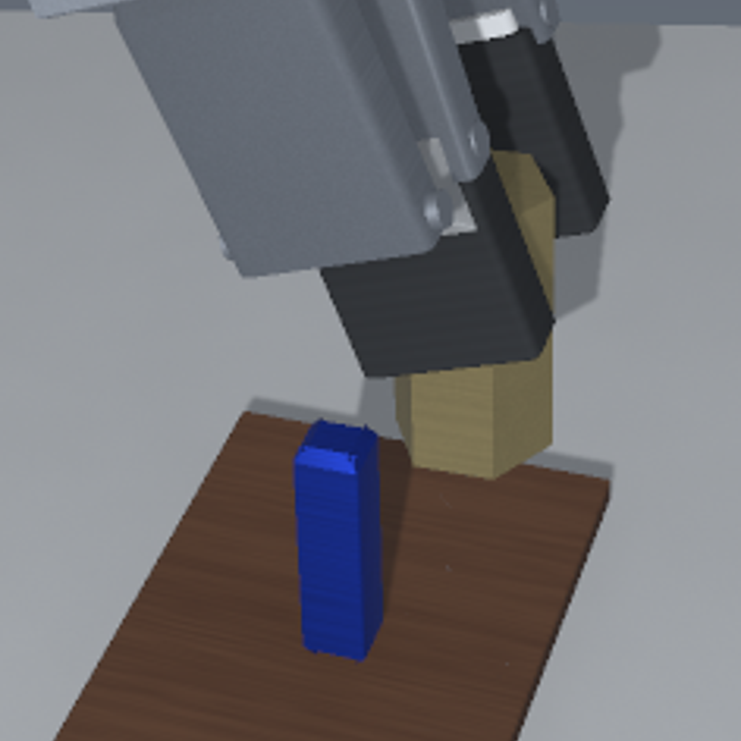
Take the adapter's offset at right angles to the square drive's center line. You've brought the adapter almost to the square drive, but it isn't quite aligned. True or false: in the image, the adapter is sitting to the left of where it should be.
False

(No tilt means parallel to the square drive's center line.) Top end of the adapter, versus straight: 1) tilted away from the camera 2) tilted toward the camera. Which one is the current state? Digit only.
1

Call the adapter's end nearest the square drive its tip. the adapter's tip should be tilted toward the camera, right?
no

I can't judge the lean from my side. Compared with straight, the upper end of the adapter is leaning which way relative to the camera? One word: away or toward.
away
